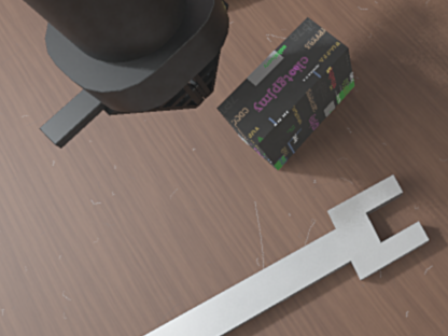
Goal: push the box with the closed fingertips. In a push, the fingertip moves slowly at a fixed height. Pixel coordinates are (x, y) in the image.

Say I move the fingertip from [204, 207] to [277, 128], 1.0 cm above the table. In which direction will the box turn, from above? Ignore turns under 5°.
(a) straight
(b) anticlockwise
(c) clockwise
a
